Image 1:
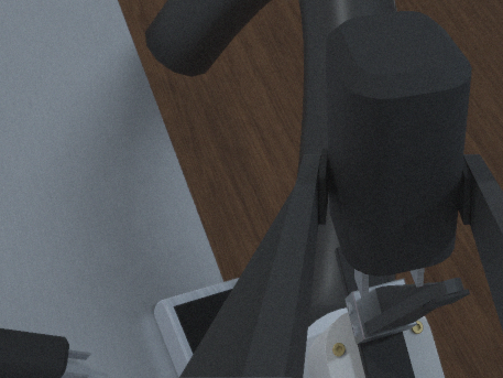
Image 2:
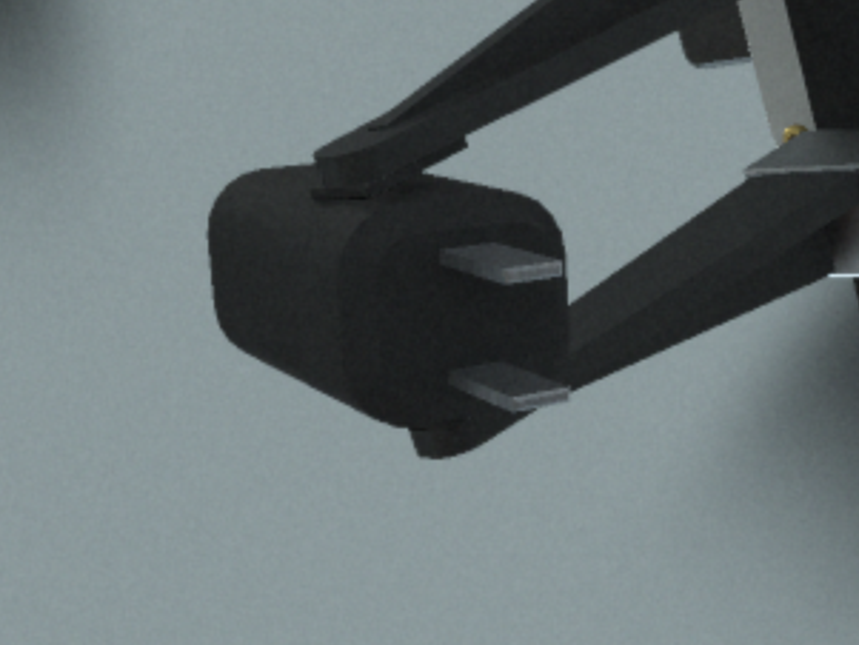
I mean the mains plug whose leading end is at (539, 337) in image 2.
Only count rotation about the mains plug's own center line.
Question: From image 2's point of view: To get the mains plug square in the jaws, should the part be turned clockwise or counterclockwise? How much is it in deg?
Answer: counterclockwise, 15.1 degrees
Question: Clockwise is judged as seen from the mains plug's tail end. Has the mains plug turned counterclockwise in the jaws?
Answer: yes
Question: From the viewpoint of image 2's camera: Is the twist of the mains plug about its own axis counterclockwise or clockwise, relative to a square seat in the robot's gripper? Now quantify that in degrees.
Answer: clockwise, 15.1 degrees
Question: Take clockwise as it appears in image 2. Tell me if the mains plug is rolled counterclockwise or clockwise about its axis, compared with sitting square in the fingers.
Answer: clockwise
